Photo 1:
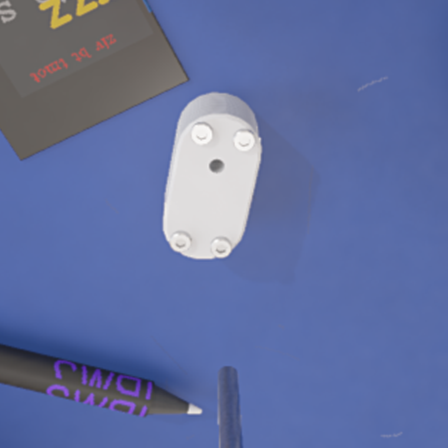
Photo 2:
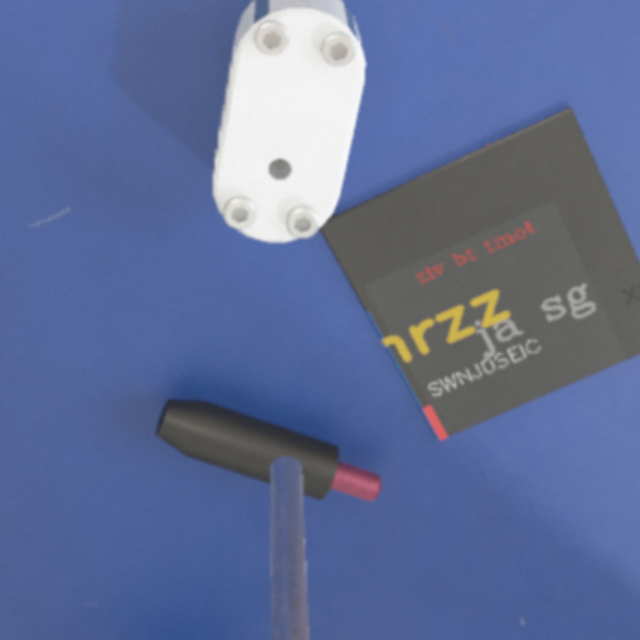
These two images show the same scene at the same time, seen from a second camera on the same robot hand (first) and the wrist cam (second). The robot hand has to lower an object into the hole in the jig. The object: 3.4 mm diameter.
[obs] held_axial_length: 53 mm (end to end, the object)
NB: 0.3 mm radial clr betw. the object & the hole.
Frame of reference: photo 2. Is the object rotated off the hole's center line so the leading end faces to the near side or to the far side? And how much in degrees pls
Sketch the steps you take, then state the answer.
Leading end at [285, 466]
20 mm back along its center line: [289, 620]
If it were straight, that would be at [287, 607]
The difference has a component of 13.0 px to the far side
At about 8.4 px/mm, that's 13.0 / 8.4 = 1.5 mm
Its rear end leans asin(1.5 / 20) = 4° that way, so its leading end points to the near side
Answer: near side, 4°
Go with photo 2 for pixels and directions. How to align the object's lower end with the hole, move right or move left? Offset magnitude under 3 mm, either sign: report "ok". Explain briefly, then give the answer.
Leading end at [285, 466], hole at [279, 169]
Gap along the axis ≈ 77.2 mm
Pushed straight in, it lands at [281, 169]
Its miss has a component of 1.4 px right
Scale that way ≈ 5.95 px/mm
Offset = 1.4 / 5.95 = 0.2 mm
Answer: ok
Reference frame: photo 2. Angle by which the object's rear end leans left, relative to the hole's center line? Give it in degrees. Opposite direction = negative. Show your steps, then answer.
Leading end at [285, 466]
20 mm back along its center line: [289, 620]
If it were straight, that would be at [287, 607]
The difference has a component of 1.7 px right
At about 10.88 px/mm, that's 1.7 / 10.88 = 0.2 mm
Its rear end leans asin(0.2 / 20) = 1° that way, so its leading end points left
Answer: -1
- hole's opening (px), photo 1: [216, 166]
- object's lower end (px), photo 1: [227, 373]
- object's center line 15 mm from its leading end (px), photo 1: [230, 437]
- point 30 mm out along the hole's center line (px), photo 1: [220, 226]
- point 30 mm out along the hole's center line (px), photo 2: [281, 255]
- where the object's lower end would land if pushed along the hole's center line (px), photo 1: [216, 166]
